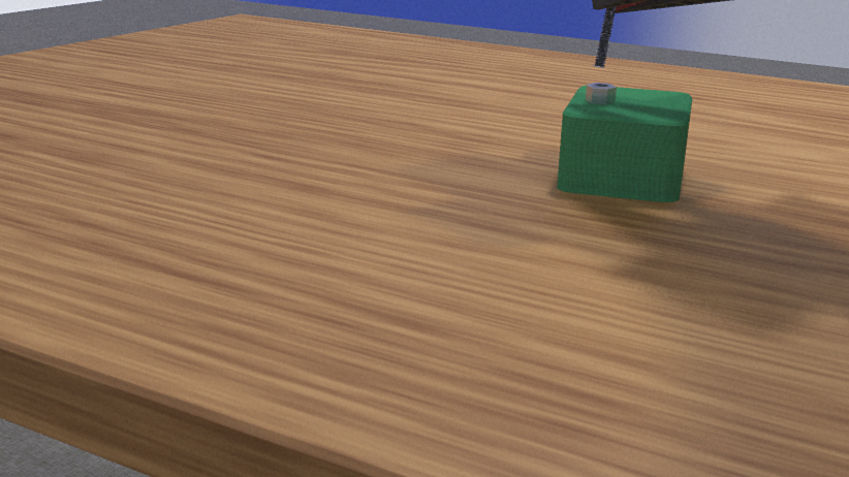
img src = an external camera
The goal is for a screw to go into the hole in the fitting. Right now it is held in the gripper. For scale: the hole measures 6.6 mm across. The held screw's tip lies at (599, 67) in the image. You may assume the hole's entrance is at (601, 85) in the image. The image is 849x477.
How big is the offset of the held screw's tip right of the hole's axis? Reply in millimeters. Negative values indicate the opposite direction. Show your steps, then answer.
Tip at (599, 67), hole at (601, 85)
Gap along the axis ≈ 8.0 mm
Pushed straight in, it lands at (597, 84)
Its miss has a component of 4.0 px left
Scale that way ≈ 2.16 px/mm
Offset = 4.0 / 2.16 = 1.9 mm
Final answer: -1.9
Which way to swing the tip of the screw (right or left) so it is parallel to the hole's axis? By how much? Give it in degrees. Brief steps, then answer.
Tip at (599, 67)
20 mm back along its center line: (607, 23)
If it were straight, that would be at (603, 23)
The difference has a component of 4.8 px right
At about 2.21 px/mm, that's 4.8 / 2.21 = 2.2 mm
Its upper end leans asin(2.2 / 20) = 6° that way, so its tip points left
Final answer: right, 6 degrees
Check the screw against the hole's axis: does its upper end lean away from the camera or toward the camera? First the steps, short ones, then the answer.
If it were straight, the screw would be seen about 80° from end-on
It's seen about 88° from end-on
Its upper end leans 88 - 80 = 8° away from the camera, so its tip points toward the camera
Final answer: away
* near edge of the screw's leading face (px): (599, 67)
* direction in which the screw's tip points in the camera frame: [-0.16, 0.95, 0.27]
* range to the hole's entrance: 49.7 cm
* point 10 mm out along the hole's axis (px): (603, 63)
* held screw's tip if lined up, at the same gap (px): (603, 68)
